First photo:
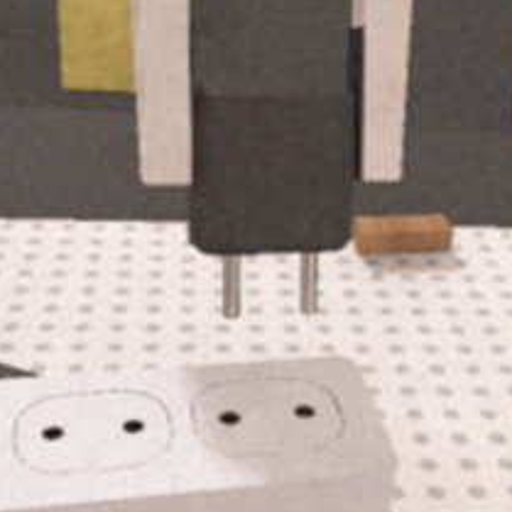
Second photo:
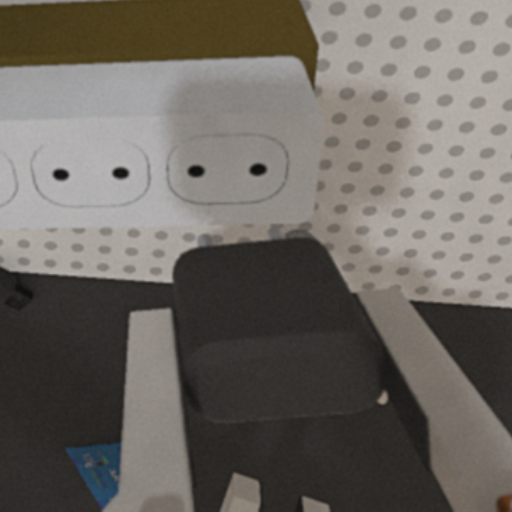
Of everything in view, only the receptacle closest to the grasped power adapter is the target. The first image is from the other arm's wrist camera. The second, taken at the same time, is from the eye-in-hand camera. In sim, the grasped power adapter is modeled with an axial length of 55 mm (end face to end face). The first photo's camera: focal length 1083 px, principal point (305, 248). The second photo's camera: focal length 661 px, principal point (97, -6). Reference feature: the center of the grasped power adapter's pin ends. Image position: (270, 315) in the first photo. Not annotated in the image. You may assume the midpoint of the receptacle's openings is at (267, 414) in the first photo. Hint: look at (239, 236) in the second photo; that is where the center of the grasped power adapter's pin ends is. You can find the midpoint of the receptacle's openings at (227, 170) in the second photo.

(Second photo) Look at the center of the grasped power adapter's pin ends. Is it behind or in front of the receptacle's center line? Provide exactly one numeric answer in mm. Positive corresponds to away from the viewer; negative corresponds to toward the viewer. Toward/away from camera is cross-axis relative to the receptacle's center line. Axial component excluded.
-3.1

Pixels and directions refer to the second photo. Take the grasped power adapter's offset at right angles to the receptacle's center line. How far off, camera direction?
3.1 mm too close to the camera.

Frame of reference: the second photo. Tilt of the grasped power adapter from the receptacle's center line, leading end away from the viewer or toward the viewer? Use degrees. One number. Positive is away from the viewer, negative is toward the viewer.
21

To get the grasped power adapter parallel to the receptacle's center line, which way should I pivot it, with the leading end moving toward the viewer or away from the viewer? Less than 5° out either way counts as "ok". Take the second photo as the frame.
Toward

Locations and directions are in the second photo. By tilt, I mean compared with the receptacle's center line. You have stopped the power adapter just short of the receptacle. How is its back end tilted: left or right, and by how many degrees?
Right, 4°

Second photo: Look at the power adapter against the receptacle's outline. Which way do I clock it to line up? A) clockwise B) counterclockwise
A

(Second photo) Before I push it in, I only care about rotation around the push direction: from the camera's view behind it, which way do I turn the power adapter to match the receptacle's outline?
Clockwise
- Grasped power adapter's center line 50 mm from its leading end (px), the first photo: (271, 105)
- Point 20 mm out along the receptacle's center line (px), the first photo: (271, 349)
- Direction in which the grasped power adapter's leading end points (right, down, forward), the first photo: [-0.01, 0.99, 0.15]
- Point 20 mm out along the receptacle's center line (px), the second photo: (235, 222)
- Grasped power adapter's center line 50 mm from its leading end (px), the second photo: (282, 368)
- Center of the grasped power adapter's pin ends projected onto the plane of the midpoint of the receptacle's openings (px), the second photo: (227, 163)
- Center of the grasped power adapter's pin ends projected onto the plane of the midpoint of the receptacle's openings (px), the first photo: (264, 407)
